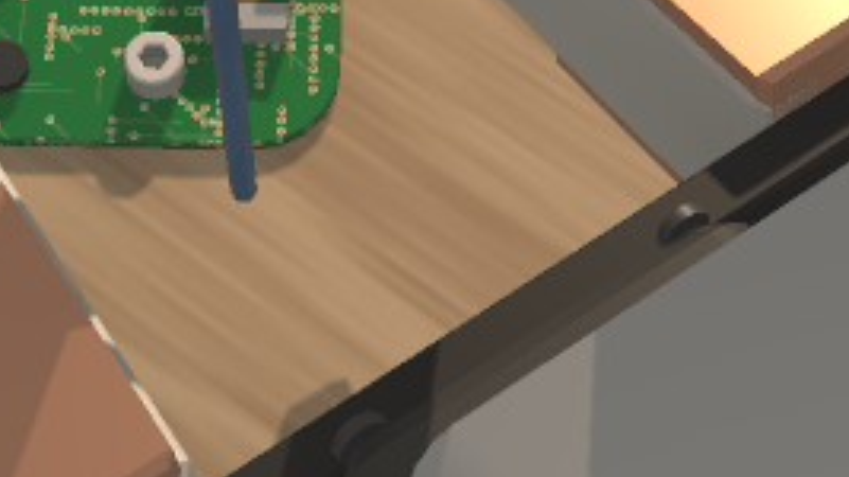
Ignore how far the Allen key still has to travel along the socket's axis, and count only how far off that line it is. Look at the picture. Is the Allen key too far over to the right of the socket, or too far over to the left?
right

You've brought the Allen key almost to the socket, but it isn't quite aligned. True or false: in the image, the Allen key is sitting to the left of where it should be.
False

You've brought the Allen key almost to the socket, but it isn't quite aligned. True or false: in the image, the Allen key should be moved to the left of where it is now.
True

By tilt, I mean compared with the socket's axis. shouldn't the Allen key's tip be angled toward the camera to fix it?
no

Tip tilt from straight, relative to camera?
10° toward the camera.

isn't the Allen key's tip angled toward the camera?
yes

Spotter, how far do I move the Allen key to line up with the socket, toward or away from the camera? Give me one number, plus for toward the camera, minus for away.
-25.1 mm

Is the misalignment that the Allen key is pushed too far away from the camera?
No

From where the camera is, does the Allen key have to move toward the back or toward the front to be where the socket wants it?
back
